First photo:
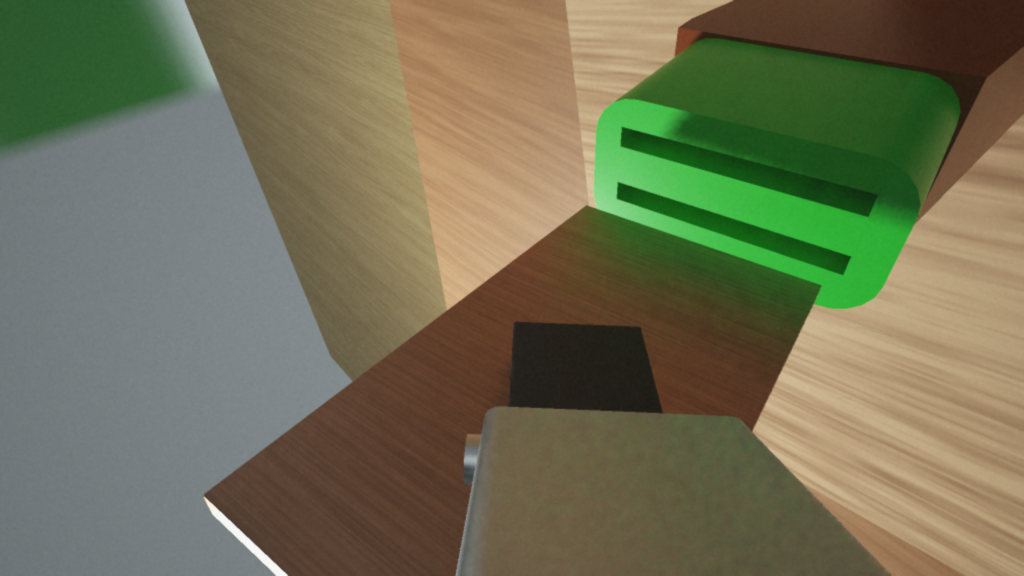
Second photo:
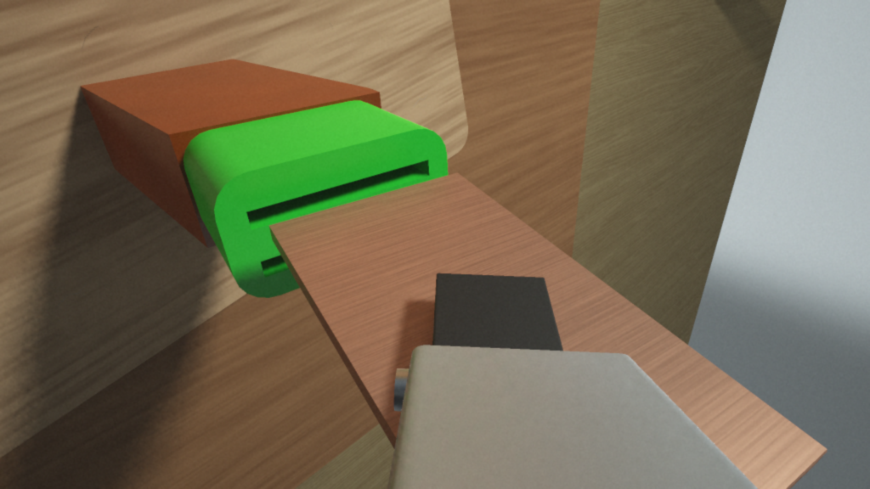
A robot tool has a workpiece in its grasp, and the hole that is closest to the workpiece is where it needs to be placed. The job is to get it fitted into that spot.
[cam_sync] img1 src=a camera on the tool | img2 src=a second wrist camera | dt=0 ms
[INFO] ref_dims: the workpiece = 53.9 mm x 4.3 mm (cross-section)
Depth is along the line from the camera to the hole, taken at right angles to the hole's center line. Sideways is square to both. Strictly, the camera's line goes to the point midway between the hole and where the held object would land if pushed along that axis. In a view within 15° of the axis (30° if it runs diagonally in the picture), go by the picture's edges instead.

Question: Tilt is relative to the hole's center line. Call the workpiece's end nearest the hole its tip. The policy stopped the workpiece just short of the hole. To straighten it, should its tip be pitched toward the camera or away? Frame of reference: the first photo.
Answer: Its tip should be pitched toward the camera.
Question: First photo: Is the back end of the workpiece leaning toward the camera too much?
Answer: Yes
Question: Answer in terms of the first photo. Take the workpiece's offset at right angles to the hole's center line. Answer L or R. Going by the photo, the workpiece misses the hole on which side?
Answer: L
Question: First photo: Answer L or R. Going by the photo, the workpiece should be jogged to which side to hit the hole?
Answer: R
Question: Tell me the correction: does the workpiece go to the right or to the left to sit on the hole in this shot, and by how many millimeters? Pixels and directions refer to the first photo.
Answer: To the right, 1.6 millimeters
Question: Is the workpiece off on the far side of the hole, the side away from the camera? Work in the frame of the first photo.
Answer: Yes
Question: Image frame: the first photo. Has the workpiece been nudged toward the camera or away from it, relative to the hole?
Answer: Away from it
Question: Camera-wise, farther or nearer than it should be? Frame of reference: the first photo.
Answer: Farther
